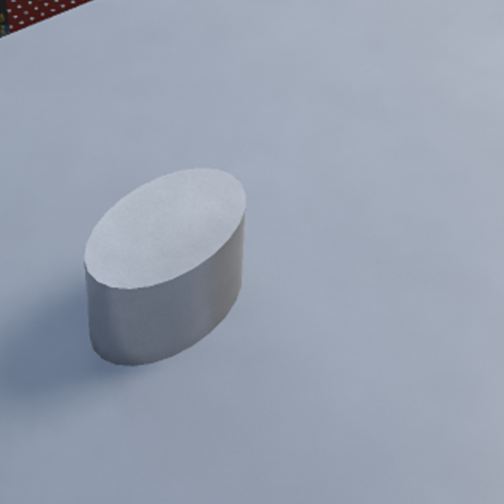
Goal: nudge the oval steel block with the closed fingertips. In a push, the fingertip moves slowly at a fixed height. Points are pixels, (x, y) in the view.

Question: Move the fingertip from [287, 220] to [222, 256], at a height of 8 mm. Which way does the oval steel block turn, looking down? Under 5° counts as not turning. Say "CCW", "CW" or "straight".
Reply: straight
